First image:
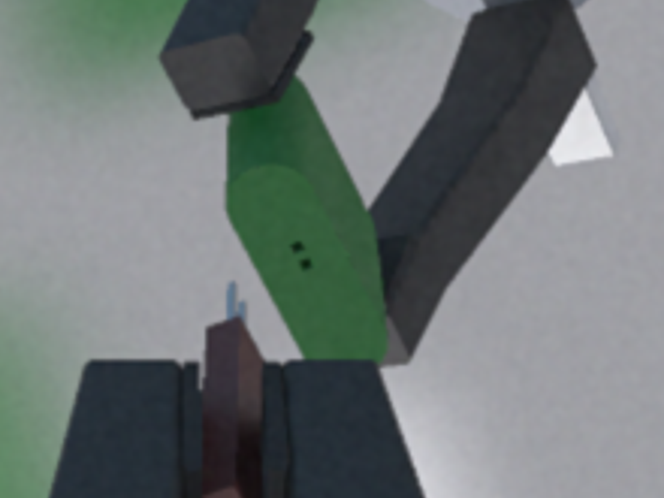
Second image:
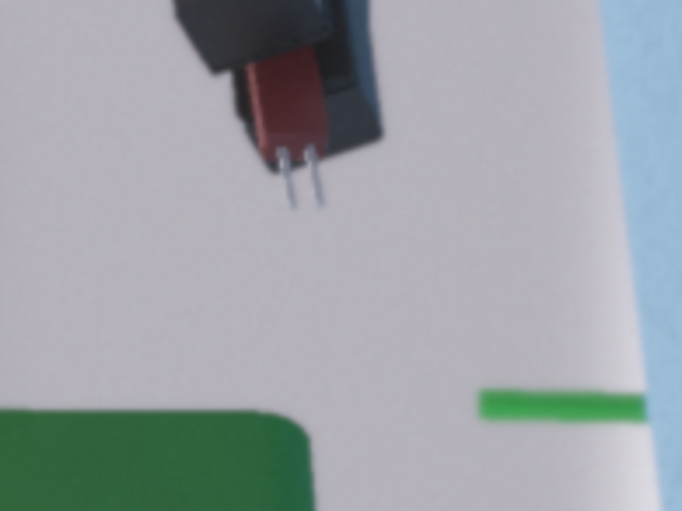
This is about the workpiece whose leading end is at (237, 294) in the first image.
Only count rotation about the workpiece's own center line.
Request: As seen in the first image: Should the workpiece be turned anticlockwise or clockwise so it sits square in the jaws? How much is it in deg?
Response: Clockwise, 25°
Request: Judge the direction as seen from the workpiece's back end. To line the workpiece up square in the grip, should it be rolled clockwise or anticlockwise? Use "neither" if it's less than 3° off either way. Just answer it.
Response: Clockwise
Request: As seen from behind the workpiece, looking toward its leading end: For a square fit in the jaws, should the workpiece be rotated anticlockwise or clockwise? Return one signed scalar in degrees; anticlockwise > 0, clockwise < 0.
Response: -25
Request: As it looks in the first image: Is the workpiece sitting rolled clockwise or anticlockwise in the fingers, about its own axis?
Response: Anticlockwise
